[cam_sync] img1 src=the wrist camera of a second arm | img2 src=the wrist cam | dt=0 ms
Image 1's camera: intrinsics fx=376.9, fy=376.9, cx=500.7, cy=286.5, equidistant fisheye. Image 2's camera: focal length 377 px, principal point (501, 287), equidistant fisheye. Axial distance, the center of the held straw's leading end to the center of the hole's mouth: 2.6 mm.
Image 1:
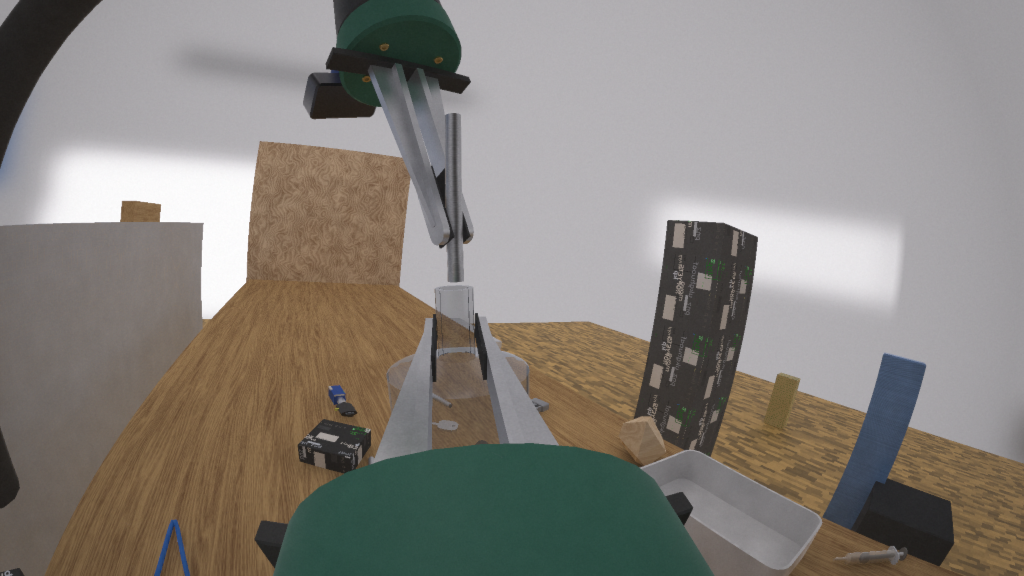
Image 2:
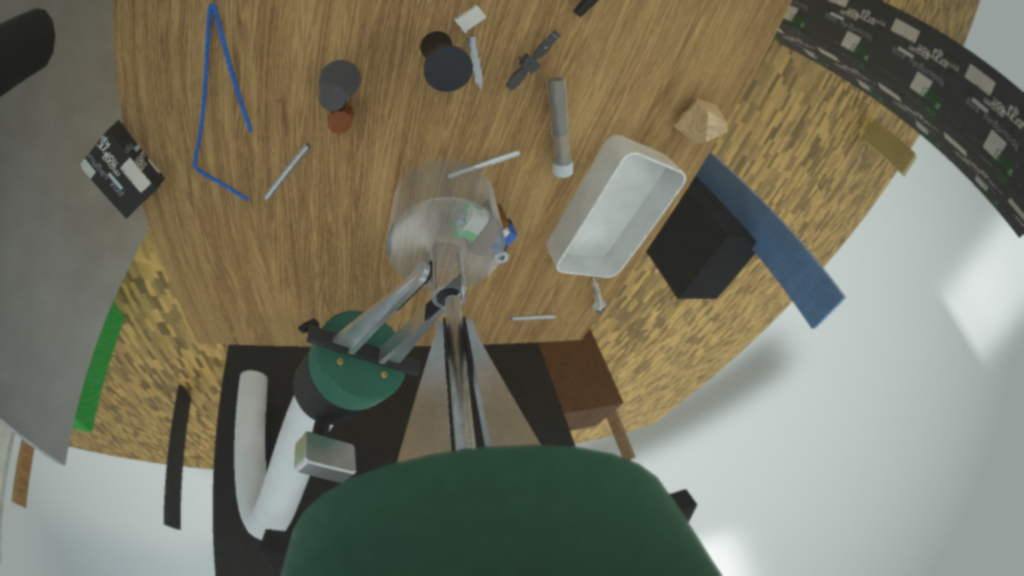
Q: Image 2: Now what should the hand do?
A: It's lined up and straight, so slide it straight in.
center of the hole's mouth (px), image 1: (453, 287)
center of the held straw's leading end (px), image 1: (455, 281)
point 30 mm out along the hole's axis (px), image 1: (451, 217)
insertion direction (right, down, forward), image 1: [0.02, 0.99, 0.14]
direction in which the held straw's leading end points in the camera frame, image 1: [0.02, 0.99, 0.14]
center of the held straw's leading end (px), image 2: (452, 300)
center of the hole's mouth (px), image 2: (448, 297)
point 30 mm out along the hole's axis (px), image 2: (452, 349)
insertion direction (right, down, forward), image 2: [-0.14, -0.70, 0.70]
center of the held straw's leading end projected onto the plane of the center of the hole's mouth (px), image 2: (452, 296)
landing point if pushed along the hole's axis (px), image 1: (456, 287)

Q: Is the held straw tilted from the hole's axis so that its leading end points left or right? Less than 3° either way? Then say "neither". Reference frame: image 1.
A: neither
